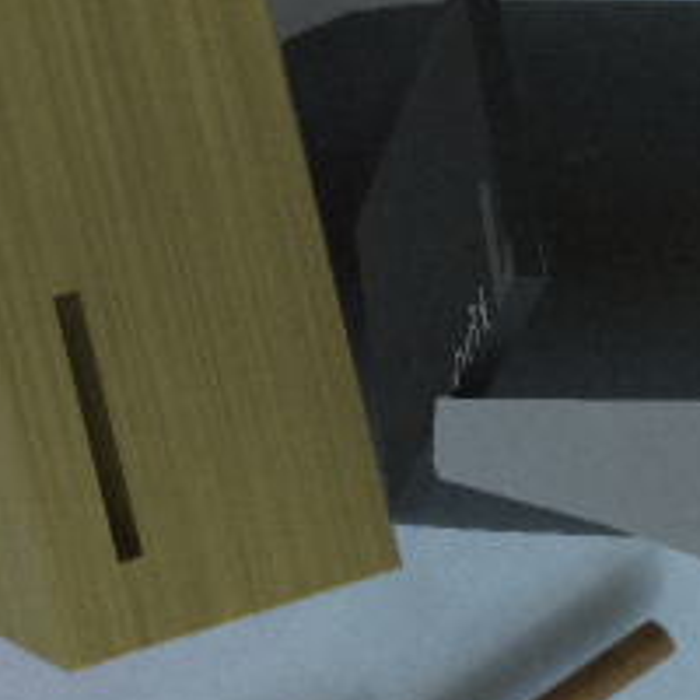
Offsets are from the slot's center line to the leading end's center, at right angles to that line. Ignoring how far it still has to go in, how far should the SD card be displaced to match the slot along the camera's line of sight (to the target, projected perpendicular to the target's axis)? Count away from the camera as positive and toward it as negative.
-8.0 mm

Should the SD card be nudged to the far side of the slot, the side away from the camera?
No

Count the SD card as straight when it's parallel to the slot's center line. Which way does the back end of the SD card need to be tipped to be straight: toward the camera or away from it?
The back end needs to be tipped away from the camera.

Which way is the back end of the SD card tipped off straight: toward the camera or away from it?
The back end is tipped toward the camera.

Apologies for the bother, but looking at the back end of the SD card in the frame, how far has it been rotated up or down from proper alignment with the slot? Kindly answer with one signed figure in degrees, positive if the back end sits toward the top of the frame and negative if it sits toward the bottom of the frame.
+30°

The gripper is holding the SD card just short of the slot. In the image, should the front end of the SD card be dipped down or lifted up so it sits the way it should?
up

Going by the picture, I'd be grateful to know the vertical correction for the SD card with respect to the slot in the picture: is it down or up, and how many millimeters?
Down, 8.6 mm

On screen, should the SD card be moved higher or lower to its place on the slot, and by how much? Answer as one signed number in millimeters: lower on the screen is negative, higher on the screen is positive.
-8.6 mm

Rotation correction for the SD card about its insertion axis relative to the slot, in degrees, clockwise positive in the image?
-19

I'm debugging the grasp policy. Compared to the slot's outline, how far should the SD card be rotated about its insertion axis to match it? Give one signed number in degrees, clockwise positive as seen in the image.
-19°
